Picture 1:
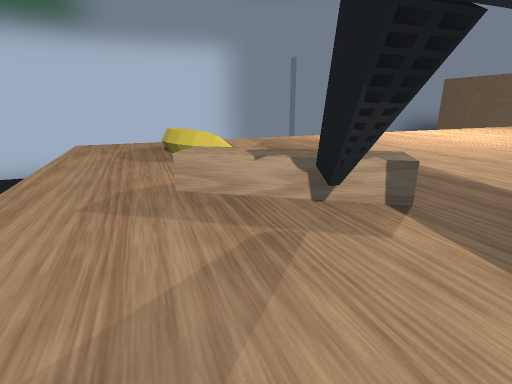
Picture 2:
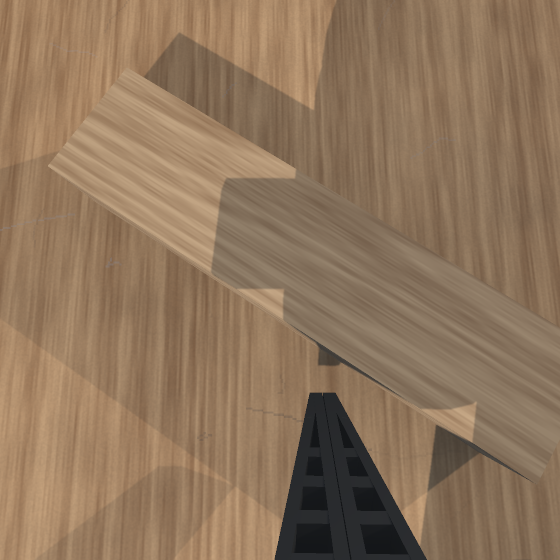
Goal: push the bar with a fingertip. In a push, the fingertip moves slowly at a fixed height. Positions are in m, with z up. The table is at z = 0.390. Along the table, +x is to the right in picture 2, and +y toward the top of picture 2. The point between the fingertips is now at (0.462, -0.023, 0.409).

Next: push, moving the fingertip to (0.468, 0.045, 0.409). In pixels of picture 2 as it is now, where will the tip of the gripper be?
(339, 173)

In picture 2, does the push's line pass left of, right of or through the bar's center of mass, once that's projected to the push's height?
Right of it

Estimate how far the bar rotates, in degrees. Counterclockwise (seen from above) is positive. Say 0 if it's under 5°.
32

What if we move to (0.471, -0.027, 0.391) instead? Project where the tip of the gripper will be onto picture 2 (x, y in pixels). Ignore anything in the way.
(343, 418)

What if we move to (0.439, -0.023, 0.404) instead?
(234, 414)

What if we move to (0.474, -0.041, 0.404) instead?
(367, 485)

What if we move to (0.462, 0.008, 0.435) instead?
(331, 286)

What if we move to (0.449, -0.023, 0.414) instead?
(269, 421)

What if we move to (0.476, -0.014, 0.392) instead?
(360, 375)

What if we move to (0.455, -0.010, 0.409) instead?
(296, 367)
